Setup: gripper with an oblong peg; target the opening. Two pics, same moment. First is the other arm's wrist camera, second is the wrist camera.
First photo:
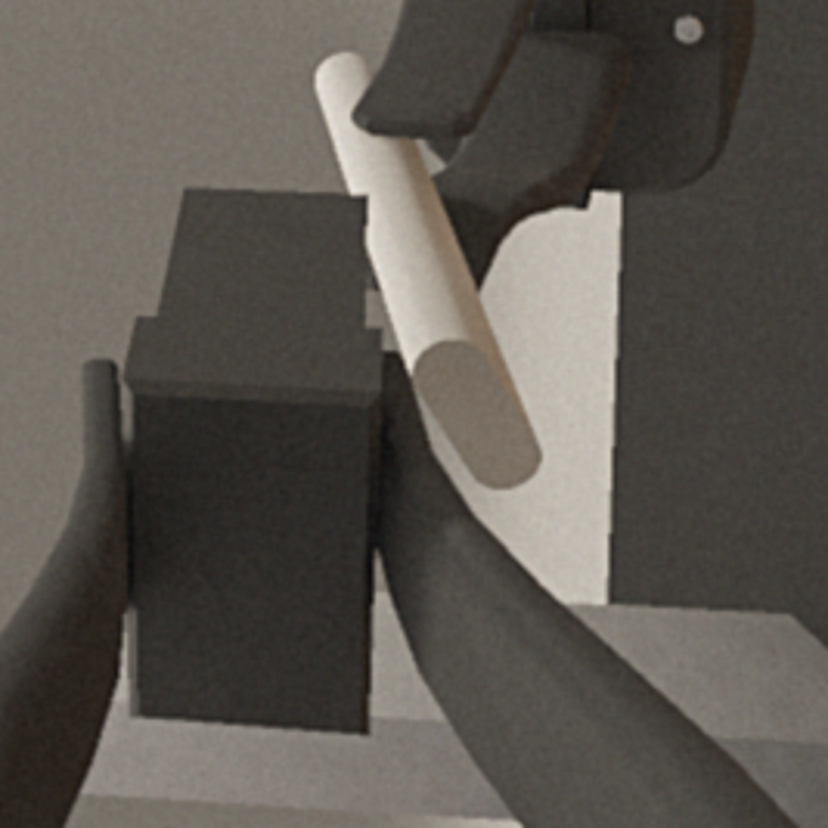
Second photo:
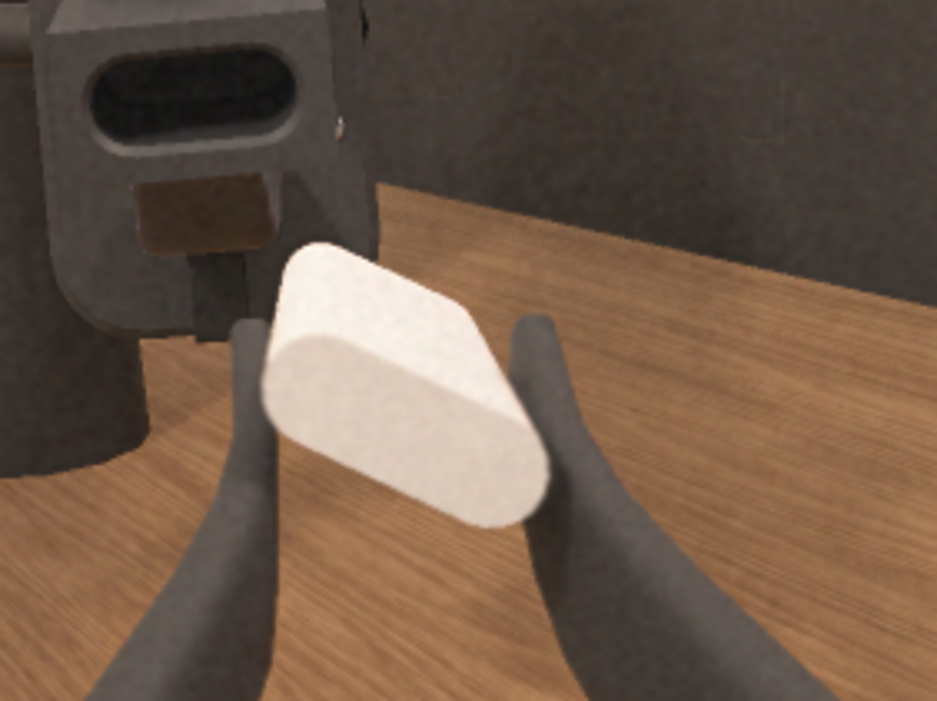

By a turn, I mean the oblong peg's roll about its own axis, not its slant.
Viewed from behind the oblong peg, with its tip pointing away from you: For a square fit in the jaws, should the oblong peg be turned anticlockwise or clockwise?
anticlockwise
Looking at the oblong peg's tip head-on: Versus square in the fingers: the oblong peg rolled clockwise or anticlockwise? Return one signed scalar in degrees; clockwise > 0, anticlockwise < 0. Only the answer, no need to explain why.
-26
